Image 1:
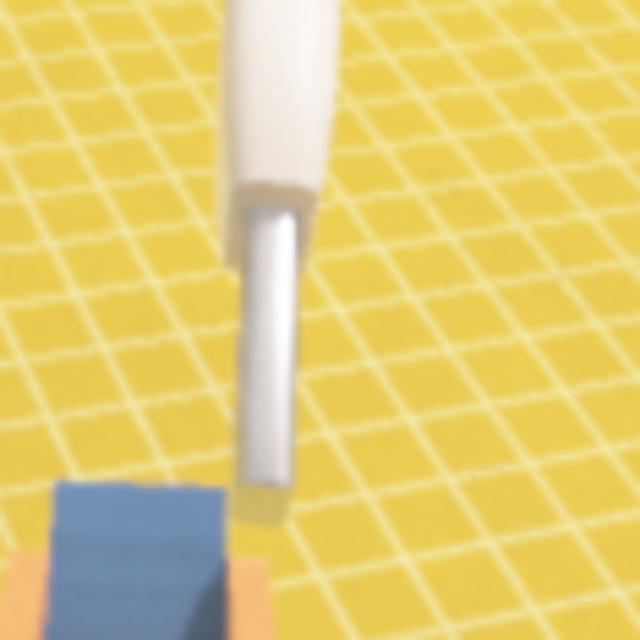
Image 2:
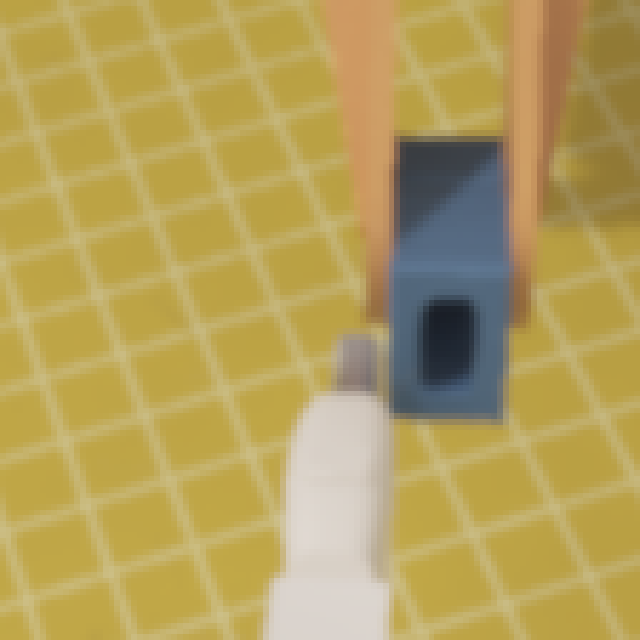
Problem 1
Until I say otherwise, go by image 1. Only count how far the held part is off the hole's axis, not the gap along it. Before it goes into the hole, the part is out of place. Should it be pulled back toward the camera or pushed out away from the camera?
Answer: Pulled back
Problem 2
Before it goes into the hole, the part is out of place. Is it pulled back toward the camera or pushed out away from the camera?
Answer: Pushed out
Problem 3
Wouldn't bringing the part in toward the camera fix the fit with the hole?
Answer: Yes
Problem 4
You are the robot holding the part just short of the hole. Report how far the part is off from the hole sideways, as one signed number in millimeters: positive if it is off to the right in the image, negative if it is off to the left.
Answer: +8 mm
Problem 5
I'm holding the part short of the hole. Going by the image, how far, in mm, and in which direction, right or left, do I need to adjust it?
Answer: 8 mm, left
